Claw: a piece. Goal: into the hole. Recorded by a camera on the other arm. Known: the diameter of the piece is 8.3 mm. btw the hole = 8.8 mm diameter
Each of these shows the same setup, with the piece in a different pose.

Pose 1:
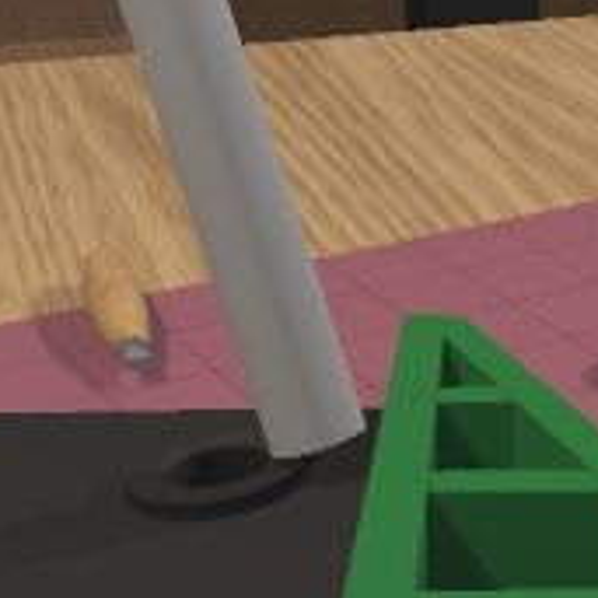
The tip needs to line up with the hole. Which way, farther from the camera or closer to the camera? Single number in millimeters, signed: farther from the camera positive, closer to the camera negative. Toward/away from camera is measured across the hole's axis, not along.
2.6
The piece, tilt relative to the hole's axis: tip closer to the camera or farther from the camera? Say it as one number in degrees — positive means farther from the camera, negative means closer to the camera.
-12.3
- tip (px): [318, 439]
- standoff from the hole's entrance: 1.2 mm

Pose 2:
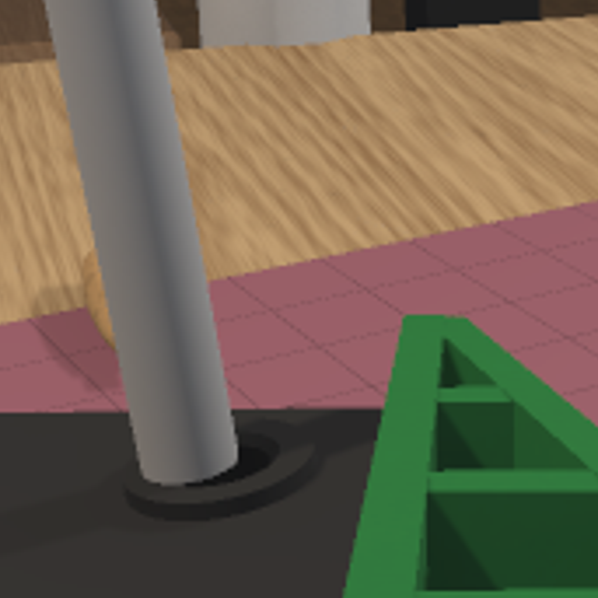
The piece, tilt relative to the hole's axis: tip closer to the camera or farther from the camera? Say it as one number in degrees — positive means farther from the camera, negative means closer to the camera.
-0.1
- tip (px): [190, 462]
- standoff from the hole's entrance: 0.2 mm

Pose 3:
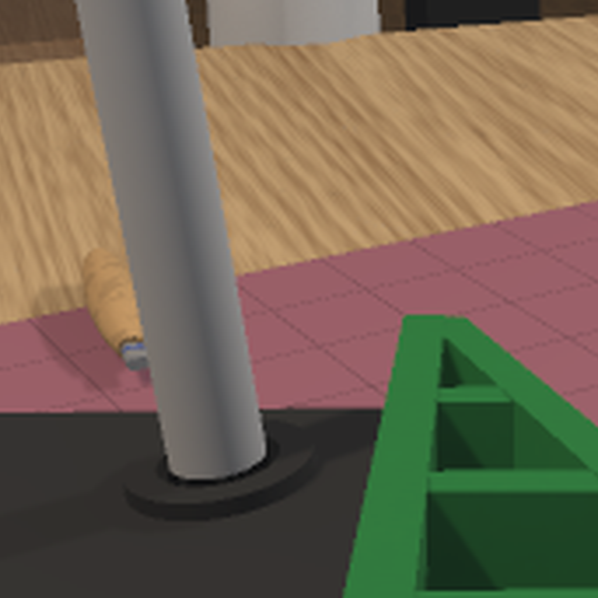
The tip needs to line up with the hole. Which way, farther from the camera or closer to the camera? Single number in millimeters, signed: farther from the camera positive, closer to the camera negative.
0.0
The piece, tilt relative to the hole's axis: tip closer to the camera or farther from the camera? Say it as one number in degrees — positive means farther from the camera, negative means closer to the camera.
0.0
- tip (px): [217, 457]
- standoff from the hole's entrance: 0.2 mm

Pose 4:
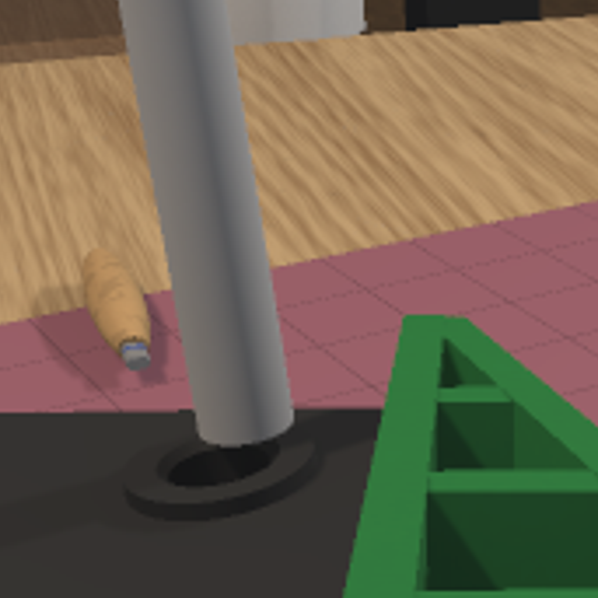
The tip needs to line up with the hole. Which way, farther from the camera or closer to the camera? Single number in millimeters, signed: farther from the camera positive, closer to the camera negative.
-2.7
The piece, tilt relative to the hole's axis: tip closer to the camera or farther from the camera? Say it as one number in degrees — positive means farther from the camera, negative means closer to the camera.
0.8
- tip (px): [246, 424]
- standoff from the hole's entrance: 1.5 mm

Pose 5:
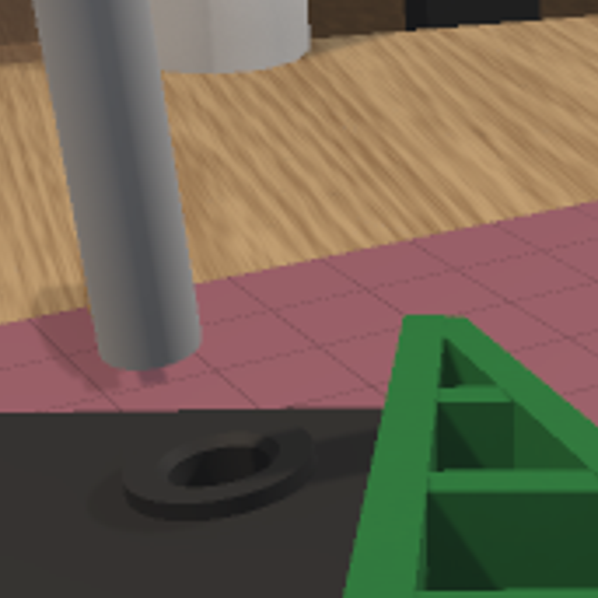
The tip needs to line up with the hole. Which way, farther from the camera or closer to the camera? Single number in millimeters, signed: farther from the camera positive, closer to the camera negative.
3.2
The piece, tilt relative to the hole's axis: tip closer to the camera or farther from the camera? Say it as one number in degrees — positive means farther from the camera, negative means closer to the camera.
8.8
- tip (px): [150, 344]
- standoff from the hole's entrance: 12.5 mm

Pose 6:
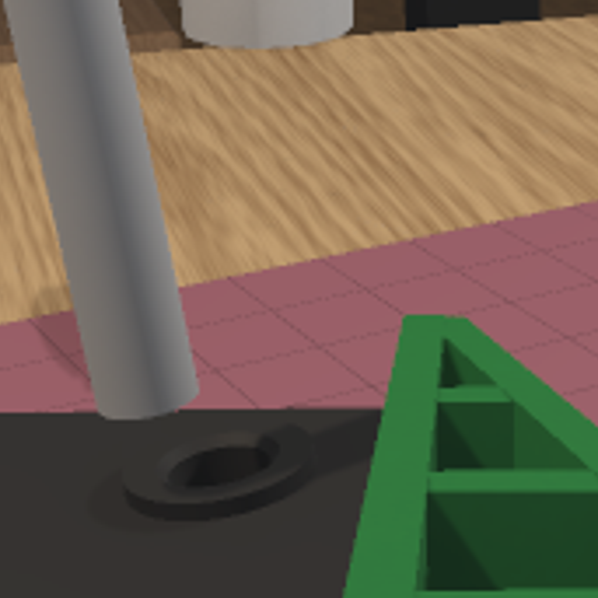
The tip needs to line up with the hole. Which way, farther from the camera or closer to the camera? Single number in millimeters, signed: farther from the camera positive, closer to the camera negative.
4.2
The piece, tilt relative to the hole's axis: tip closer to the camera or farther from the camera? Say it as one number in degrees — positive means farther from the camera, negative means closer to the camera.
-0.8
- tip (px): [148, 398]
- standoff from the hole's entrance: 8.3 mm

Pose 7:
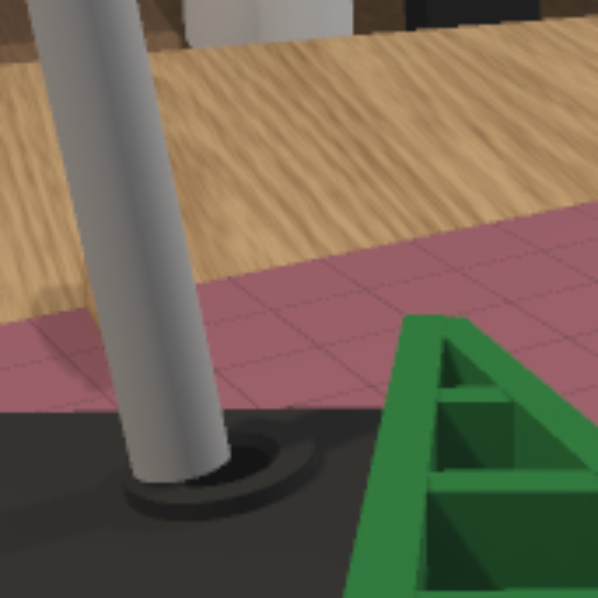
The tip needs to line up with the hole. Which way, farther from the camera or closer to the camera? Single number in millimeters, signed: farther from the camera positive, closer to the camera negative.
0.2
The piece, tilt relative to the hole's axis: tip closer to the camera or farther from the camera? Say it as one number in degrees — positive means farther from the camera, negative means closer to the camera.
-3.0
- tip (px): [181, 462]
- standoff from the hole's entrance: 0.4 mm

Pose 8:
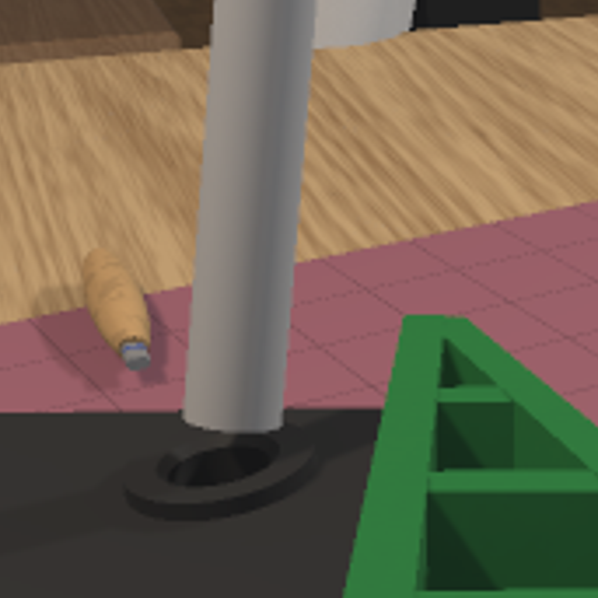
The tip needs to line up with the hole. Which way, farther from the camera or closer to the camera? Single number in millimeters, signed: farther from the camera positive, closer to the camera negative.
-0.4
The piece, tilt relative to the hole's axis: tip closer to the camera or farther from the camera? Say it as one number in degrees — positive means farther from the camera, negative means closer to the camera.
-9.5
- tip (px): [232, 420]
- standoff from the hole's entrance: 3.1 mm
